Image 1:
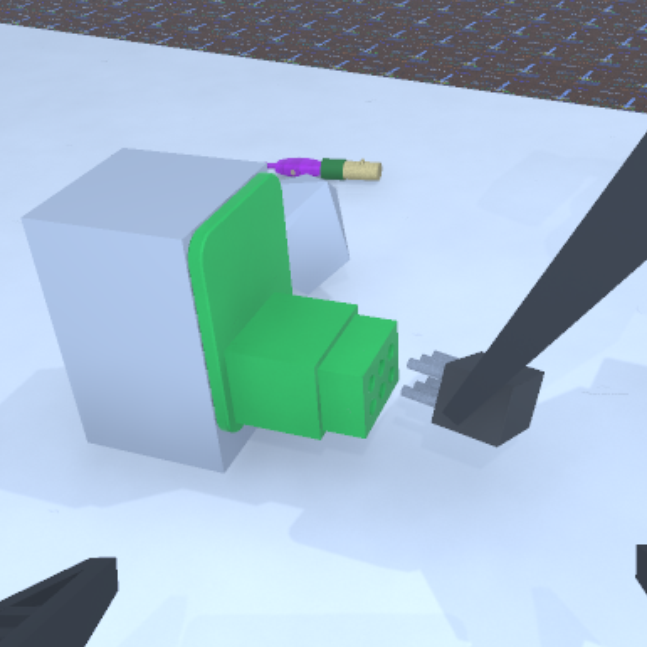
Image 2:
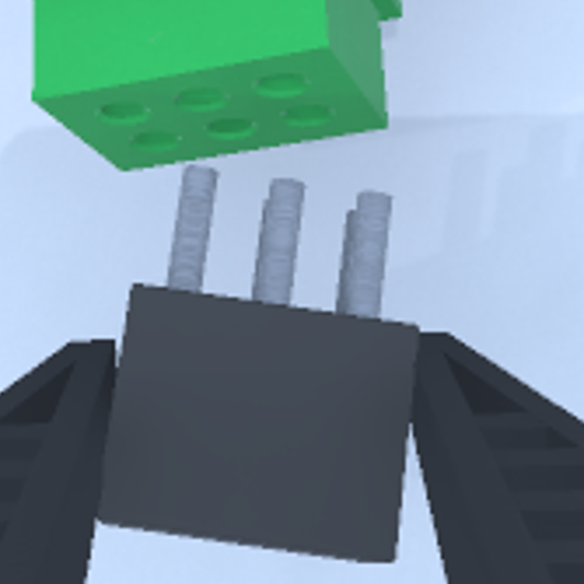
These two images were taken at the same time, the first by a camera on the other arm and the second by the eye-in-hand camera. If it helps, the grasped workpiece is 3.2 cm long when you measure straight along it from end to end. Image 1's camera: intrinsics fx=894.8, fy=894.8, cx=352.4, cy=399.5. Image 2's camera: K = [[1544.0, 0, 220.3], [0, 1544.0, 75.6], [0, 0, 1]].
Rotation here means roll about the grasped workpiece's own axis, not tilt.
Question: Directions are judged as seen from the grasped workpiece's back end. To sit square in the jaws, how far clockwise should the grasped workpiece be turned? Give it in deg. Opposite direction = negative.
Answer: -4
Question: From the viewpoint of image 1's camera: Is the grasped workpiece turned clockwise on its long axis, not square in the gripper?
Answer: yes
